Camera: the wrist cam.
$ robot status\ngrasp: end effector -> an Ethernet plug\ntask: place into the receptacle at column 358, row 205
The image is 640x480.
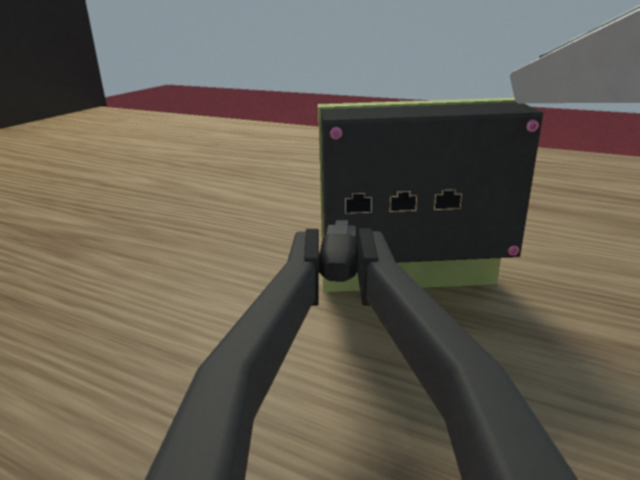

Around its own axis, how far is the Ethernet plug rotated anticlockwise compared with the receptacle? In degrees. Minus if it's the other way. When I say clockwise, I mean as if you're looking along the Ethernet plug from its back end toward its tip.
-2

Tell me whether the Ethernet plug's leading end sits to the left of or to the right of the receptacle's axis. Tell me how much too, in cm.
Left, 1.03 cm

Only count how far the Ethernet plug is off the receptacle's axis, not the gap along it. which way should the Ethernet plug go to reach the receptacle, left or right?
right

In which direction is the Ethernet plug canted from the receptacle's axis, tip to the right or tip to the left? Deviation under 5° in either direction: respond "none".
Right

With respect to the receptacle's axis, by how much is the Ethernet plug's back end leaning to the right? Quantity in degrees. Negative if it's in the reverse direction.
-8

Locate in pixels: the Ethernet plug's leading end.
(341, 232)

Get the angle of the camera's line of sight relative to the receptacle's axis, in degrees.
22°

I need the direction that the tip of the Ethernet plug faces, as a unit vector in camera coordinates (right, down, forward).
[0.09, -0.44, 0.89]

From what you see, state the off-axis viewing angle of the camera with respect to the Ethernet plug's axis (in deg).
25°

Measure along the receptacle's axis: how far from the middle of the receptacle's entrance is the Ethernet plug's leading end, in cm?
2.96 cm

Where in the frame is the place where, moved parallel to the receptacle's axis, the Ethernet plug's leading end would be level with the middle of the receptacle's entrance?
(336, 207)
